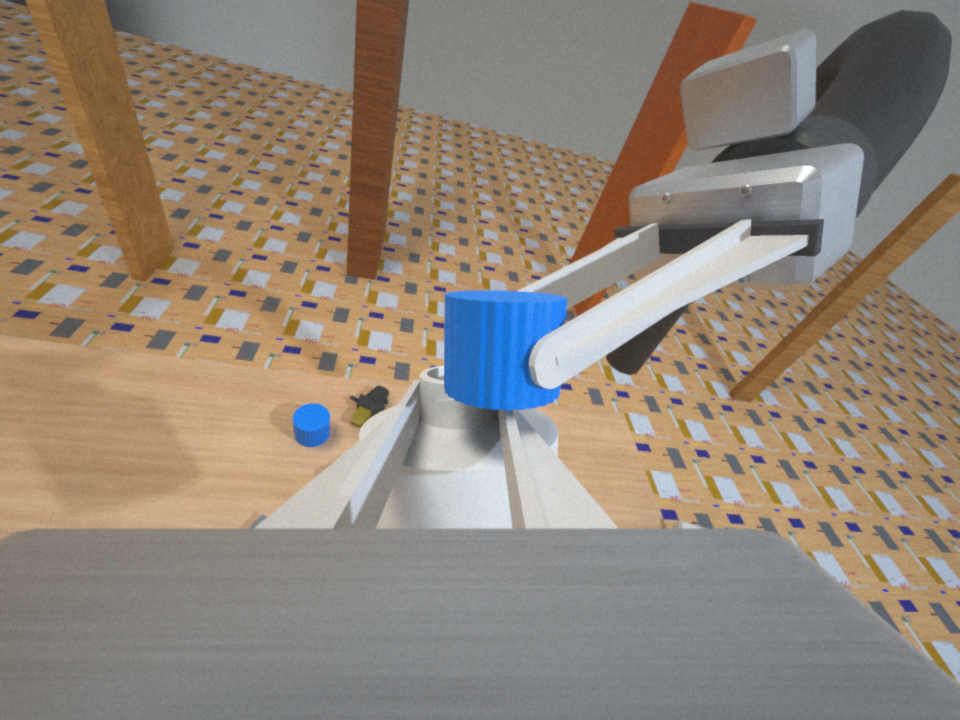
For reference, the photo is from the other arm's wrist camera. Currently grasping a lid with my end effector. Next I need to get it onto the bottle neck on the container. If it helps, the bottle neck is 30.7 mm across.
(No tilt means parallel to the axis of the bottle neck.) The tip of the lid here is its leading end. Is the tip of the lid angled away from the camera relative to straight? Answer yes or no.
yes
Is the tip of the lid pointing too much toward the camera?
No
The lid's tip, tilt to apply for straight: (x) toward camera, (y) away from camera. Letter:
x
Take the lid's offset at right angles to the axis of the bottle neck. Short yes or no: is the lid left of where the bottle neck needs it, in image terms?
No
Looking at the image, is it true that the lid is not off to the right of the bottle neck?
No
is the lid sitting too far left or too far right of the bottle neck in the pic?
too far right
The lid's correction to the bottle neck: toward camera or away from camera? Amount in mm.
Away from camera, 28.0 mm.
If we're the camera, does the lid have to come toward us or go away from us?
away from us
